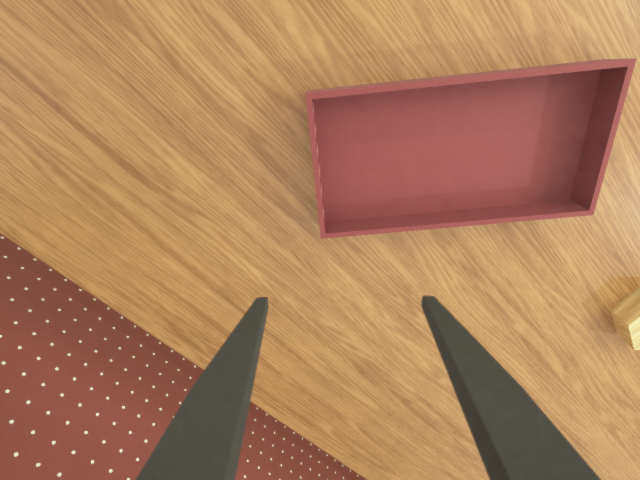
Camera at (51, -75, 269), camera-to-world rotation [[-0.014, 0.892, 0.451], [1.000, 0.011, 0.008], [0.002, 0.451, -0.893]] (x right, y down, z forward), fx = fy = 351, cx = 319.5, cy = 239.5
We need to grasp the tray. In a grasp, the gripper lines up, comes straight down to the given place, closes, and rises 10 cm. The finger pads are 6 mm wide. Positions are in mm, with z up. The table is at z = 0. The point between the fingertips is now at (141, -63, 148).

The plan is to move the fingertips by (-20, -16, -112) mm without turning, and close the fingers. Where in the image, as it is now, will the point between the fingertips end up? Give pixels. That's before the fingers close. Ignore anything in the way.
(312, 177)

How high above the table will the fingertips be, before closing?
36 mm

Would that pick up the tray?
No.

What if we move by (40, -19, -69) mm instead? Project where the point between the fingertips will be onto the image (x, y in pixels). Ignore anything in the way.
(305, 286)

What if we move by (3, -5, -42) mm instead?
(329, 258)

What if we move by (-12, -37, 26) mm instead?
(244, 317)

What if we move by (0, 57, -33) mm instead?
(452, 262)

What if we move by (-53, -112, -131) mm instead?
(172, 120)

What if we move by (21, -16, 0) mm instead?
(306, 338)

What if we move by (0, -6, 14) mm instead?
(330, 322)
